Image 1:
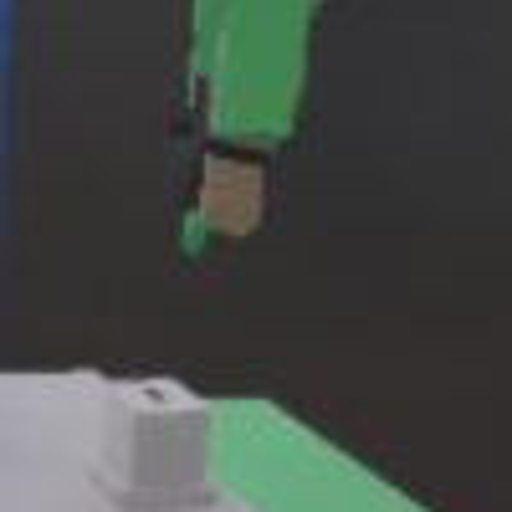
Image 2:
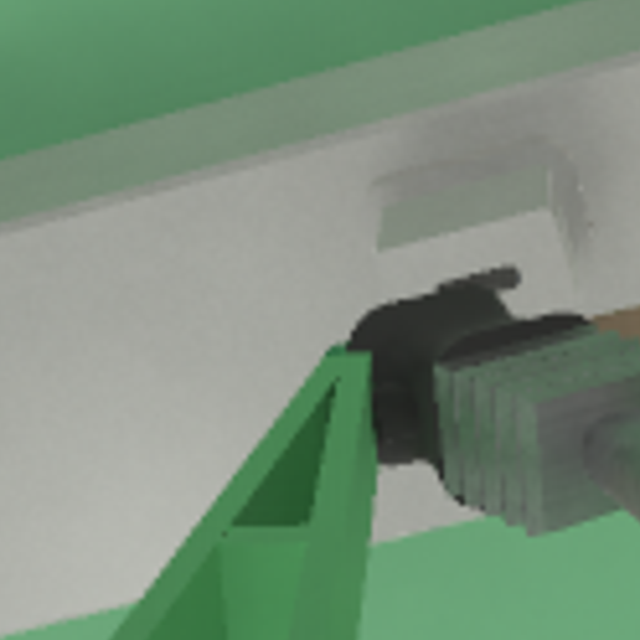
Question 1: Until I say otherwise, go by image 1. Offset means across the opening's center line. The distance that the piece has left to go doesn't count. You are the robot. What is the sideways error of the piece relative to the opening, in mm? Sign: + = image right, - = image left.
+3 mm

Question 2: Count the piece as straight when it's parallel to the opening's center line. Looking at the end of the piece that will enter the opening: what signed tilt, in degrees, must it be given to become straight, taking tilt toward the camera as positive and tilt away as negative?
33°

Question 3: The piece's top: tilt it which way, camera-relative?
Away from the camera.

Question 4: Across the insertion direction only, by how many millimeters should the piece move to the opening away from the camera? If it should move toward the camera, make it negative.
-9 mm

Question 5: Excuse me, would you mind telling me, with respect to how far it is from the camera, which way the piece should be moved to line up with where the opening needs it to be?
Nearer the camera

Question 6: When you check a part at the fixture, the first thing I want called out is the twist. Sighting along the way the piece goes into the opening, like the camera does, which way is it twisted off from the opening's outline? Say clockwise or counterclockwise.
clockwise

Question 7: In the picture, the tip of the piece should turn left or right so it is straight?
right

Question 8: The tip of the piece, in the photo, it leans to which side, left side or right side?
left
